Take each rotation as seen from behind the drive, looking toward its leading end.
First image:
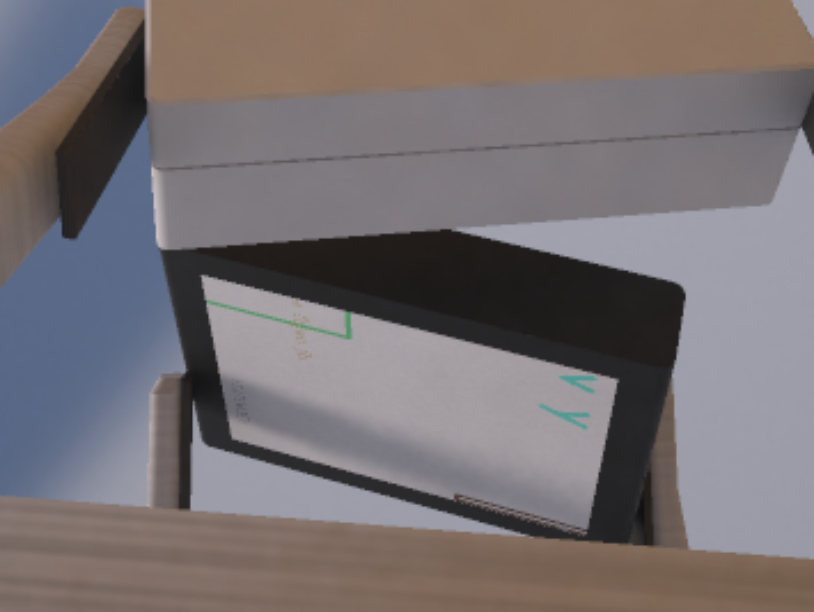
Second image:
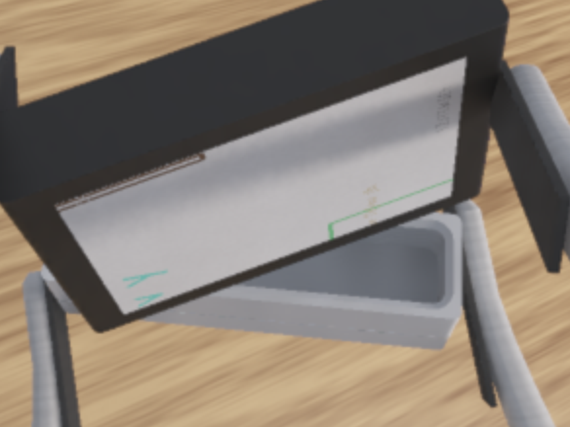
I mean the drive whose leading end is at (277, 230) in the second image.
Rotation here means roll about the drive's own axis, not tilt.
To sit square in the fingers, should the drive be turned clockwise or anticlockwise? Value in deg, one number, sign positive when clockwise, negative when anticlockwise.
21
